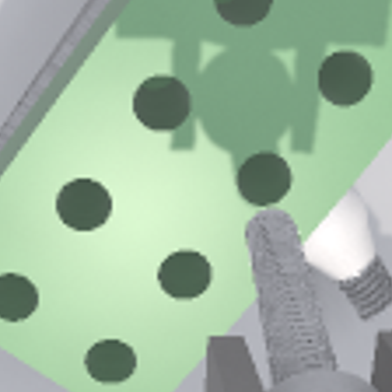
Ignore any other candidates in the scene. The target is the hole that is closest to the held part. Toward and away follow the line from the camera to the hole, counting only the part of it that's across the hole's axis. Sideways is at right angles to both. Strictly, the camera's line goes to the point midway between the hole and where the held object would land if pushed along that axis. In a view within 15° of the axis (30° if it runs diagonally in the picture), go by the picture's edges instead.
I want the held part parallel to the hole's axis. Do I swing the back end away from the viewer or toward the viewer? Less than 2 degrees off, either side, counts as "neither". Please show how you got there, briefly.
If it were straight, the held part would be seen about 24° from end-on
It's seen about 27° from end-on
Its back end leans 27 - 24 = 3° away from the viewer, so its tip points toward the viewer
Final answer: Toward

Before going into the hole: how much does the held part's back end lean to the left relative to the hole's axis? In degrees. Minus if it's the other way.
5

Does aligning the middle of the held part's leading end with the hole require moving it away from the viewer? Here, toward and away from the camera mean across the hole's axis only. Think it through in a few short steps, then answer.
Tip at (270, 230), hole at (264, 179)
Gap along the axis ≈ 13.3 mm
Pushed straight in, it lands at (259, 206)
Its miss has a component of 22.5 px away from the viewer
Scale that way ≈ 4.58 px/mm
Offset = 22.5 / 4.58 = 4.9 mm
Final answer: No

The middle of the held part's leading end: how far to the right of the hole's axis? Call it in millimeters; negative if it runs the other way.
-3.3

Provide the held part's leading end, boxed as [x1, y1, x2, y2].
[245, 207, 295, 252]

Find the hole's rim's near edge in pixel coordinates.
(252, 155)

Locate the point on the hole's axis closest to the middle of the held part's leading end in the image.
(275, 201)
